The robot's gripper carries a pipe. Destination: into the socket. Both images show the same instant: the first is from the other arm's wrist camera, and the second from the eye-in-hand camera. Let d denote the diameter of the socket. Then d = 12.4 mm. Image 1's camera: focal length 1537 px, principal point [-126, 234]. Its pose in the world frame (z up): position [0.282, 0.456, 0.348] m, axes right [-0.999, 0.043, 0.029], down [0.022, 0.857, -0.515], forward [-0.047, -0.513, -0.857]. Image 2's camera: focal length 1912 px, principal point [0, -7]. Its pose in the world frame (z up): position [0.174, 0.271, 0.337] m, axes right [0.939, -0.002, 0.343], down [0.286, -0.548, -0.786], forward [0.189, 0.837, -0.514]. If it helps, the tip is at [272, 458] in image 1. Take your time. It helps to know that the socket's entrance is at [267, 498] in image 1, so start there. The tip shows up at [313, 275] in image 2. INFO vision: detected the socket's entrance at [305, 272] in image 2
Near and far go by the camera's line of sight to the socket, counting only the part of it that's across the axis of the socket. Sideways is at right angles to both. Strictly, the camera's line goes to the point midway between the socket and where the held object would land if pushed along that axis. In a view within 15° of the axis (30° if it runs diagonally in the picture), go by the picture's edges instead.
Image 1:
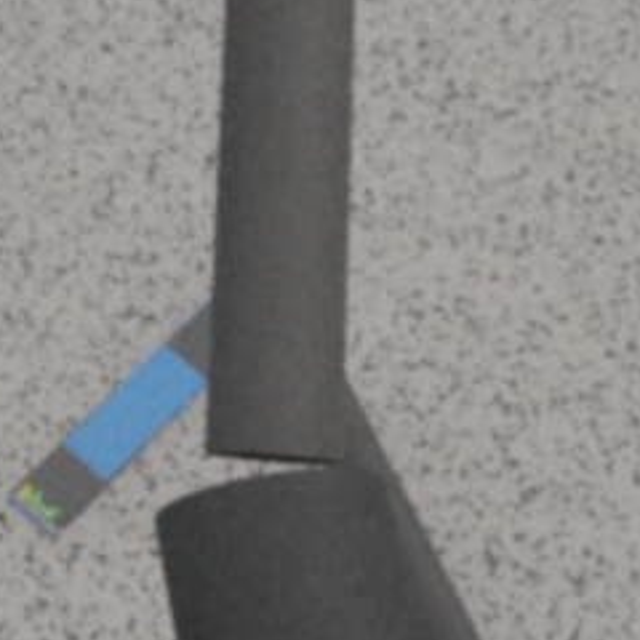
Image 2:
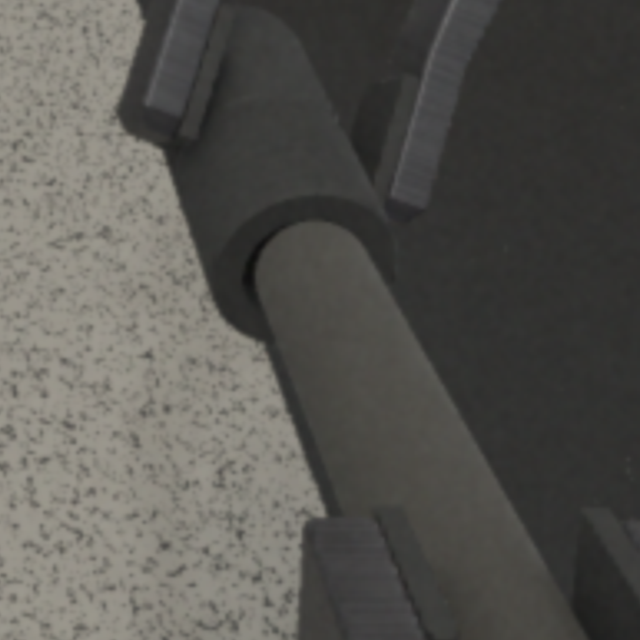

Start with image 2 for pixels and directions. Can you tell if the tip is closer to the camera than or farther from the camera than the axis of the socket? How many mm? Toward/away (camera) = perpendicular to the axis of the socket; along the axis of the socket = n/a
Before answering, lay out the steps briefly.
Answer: Image 2: tip at [313, 275], socket at [305, 272]
Image 1: tip at [272, 458], socket at [267, 498]
Let g be the gap along the axis, d the offset away from image 2's camera, and s the offset to the right in image 2
s ≈ 0.6 mm
In image 2 it looks 0.6 mm out along the axis: 0.63 g + 0.77 d = 0.6
In image 1 it looks 3.1 mm out along the axis: 0.98 g - 0.1 d + 0.18 s = 3.1
Solving: g = 2.9 mm, d = -1.6 mm
Answer: 1.6 mm closer
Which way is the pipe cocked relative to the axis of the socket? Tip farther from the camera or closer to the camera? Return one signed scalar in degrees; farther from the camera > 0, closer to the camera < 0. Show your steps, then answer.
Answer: If it were straight, the pipe would be seen about 40° from end-on
It's seen about 23° from end-on
Its rear end leans 40 - 23 = 17° closer to the camera, so its tip points farther from the camera
Answer: 17
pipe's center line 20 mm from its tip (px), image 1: [281, 219]
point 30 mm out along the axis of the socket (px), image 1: [196, 170]
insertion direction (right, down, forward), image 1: [0.11, 0.91, -0.40]
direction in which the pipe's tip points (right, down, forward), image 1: [-0.09, 0.98, -0.19]
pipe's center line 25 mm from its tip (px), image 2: [364, 383]
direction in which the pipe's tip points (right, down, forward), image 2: [-0.01, -0.21, 0.98]
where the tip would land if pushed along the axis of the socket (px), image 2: [305, 257]
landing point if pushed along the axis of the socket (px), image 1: [280, 492]
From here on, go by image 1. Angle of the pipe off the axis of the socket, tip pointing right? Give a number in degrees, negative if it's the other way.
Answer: -14
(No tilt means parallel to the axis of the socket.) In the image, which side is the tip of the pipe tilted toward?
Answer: Left
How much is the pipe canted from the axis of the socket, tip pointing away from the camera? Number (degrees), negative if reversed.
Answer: 9
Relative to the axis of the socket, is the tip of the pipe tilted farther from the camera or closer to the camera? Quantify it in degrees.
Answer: 9° farther
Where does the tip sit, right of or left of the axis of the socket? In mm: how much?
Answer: 1.1 mm right
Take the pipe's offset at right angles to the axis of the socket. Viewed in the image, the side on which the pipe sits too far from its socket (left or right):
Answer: Right
